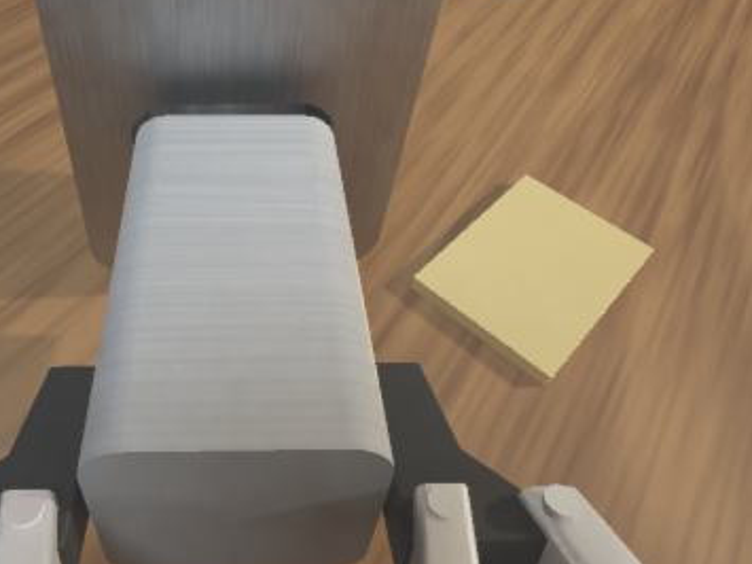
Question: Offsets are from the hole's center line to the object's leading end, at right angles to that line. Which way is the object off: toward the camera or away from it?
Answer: Toward the camera, 6.8 mm.
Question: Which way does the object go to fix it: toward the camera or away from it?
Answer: Away from the camera, 6.8 mm.
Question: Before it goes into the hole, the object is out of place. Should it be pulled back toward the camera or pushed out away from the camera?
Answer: Pushed out
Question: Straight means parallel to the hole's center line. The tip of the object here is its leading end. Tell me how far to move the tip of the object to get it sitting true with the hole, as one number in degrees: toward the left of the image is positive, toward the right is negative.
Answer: 3°
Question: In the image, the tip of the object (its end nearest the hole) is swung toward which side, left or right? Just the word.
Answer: right
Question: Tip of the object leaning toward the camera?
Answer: No
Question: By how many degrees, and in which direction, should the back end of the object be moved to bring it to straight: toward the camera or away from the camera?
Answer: 4°, away from the camera
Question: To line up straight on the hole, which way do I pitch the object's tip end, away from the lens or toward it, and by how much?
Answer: Toward the lens, 4°
